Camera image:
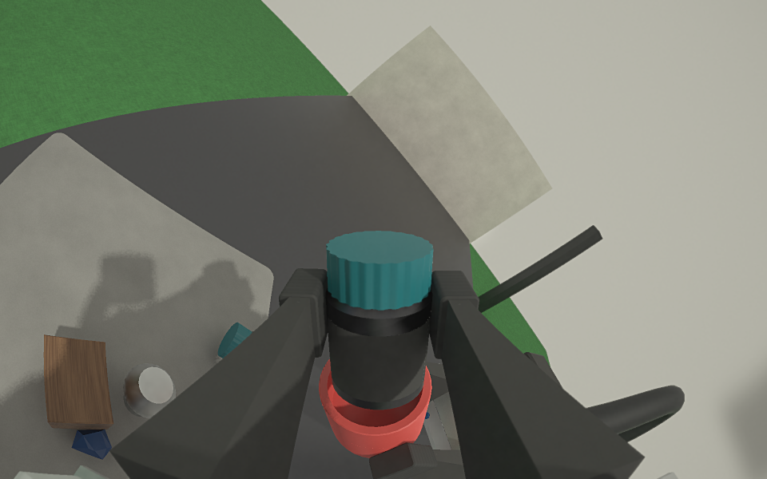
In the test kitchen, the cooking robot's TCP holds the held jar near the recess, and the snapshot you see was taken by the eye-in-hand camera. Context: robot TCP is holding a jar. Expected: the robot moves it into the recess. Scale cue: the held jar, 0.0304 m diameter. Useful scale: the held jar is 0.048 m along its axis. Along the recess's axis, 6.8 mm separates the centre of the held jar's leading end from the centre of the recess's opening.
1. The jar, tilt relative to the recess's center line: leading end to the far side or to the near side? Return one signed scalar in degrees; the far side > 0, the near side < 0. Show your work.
Leading end at [377, 381]
30 mm back along its center line: [378, 303]
If it were straight, that would be at [376, 328]
The difference has a component of 28.9 px to the far side
At about 2.78 px/mm, that's 28.9 / 2.78 = 10.4 mm
Its tail end leans asin(10.4 / 30) = 20° that way, so its leading end points to the near side
Final answer: -20
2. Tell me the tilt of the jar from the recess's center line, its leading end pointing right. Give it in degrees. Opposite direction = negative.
-2
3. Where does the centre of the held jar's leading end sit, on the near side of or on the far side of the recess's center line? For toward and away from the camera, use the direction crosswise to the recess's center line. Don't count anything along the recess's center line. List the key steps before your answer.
Leading end at [377, 381], recess at [375, 383]
Gap along the axis ≈ 6.8 mm
Pushed straight in, it lands at [378, 390]
Its miss has a component of 7.7 px to the near side
Scale that way ≈ 2.45 px/mm
Offset = 7.7 / 2.45 = 3.1 mm
Final answer: near side
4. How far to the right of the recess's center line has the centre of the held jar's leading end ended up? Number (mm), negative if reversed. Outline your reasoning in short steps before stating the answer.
Leading end at [377, 381], recess at [375, 383]
Gap along the axis ≈ 6.8 mm
Pushed straight in, it lands at [378, 390]
Its miss has a component of 2.9 px right
Scale that way ≈ 2.85 px/mm
Offset = 2.9 / 2.85 = 1.0 mm
Final answer: 1.0
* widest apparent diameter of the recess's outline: 96 px
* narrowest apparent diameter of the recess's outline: 82 px
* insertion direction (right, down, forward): [0.00, 0.80, 0.60]
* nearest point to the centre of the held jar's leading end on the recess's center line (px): [374, 374]
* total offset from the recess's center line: 3.3 mm
